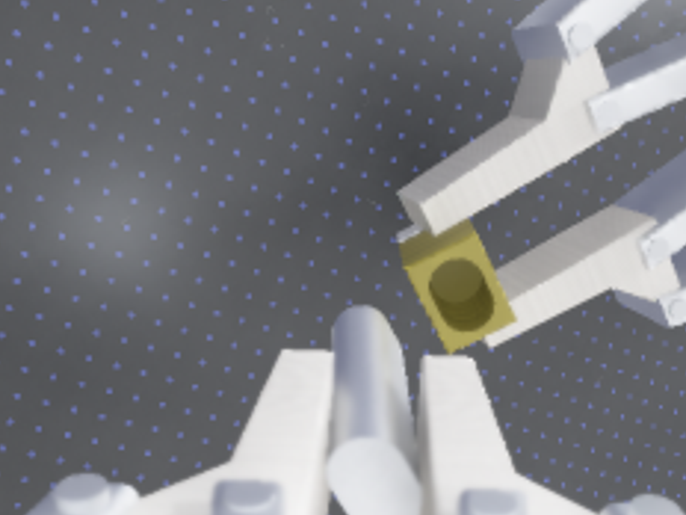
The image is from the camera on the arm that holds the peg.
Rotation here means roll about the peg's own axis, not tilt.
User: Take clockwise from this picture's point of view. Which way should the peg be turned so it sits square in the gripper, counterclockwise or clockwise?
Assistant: Clockwise
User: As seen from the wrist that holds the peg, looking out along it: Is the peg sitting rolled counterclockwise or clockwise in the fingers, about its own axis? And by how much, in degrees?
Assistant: Counterclockwise, 30 degrees
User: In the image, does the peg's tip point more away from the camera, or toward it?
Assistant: Away
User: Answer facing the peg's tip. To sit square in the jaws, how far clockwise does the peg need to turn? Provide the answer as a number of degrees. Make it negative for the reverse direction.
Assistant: -30
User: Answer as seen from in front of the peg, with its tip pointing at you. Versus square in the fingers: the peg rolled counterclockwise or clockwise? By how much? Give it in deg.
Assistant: Clockwise, 30 degrees
